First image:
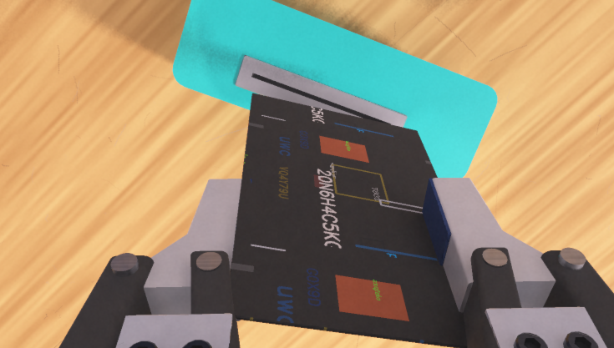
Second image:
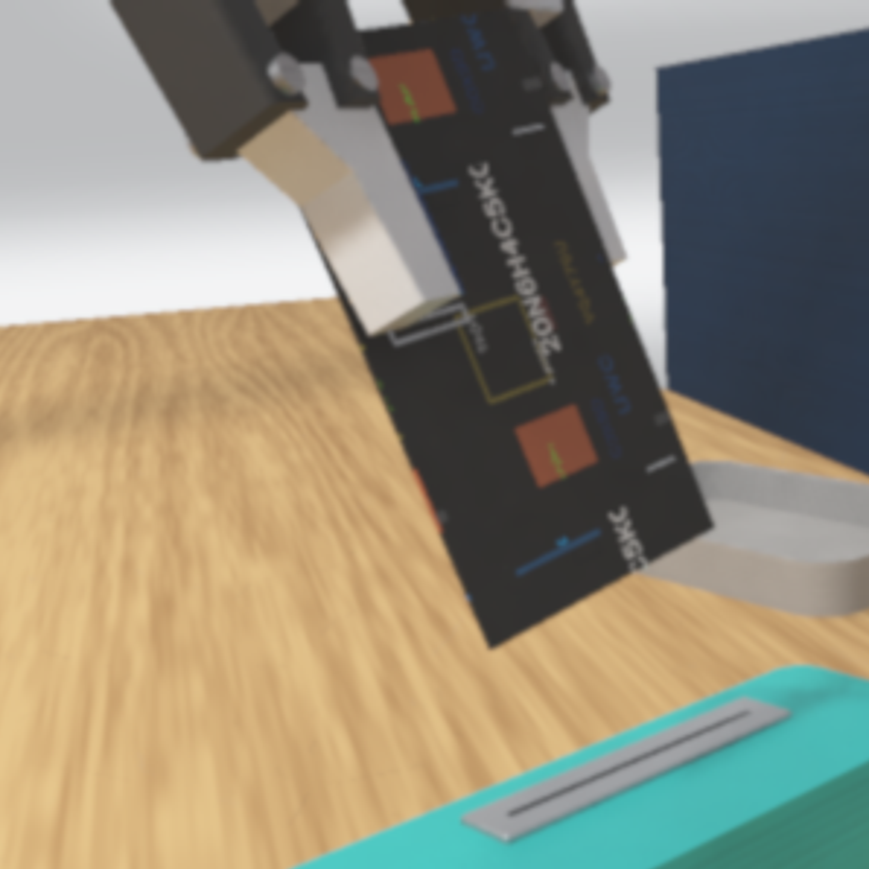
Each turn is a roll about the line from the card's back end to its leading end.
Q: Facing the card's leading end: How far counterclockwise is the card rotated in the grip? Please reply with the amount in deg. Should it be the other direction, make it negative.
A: 14
